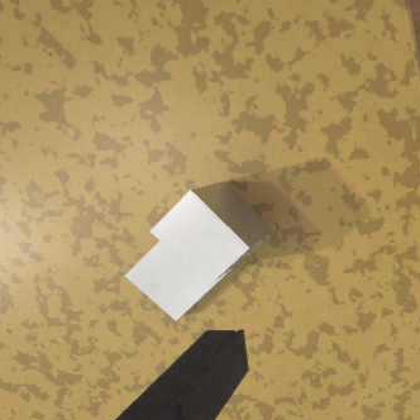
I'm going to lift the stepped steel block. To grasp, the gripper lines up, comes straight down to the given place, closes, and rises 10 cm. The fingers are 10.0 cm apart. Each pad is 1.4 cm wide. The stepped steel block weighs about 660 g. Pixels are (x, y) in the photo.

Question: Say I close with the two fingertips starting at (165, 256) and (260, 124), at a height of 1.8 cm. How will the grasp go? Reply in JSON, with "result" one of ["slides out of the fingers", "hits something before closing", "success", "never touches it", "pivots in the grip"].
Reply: {"result": "success"}
